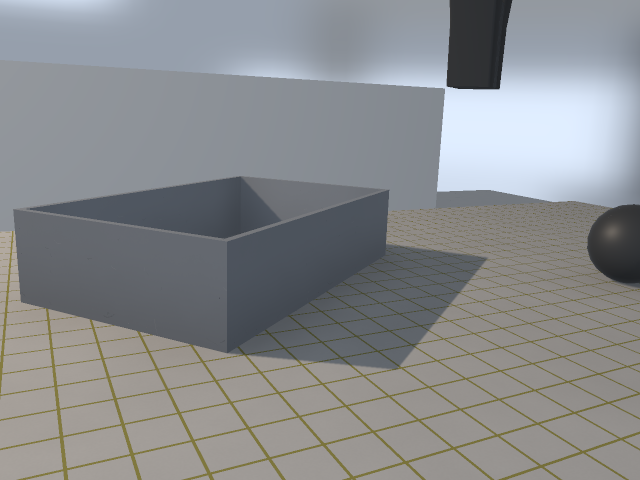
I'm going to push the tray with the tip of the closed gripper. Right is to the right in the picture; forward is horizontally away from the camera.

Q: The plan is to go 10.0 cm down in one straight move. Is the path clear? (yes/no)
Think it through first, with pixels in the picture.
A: Path of the gripper's tip: (473, 88) to (452, 319)
Height above the table: 12.1 cm to 2.1 cm
Nothing is in the way.
Answer: yes
